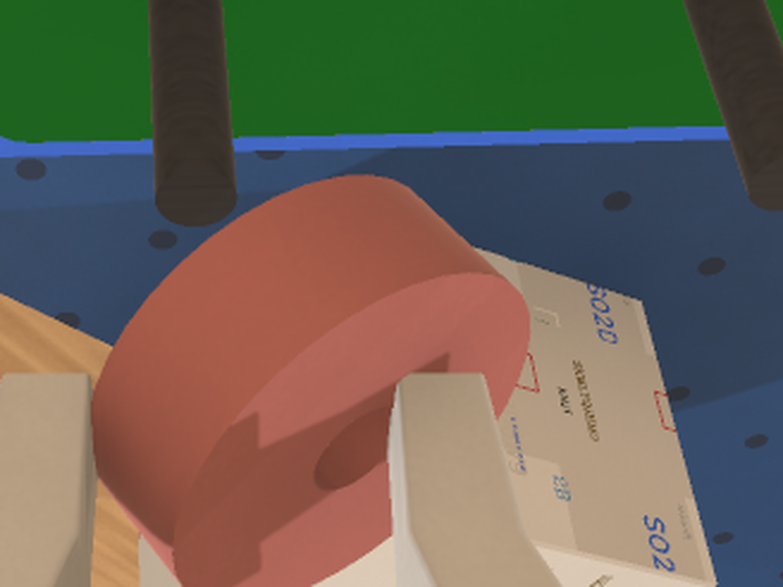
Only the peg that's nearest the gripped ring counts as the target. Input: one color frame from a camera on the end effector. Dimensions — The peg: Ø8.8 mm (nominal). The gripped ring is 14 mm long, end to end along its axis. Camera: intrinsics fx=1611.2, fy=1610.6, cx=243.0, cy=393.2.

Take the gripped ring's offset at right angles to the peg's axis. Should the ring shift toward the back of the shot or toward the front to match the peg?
Toward the back

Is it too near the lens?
Yes

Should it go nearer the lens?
No

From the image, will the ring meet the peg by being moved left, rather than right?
Yes

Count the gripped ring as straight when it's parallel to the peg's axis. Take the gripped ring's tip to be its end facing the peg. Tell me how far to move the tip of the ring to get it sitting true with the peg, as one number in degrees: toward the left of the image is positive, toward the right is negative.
-31°

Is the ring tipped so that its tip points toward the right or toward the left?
Its tip points toward the left.
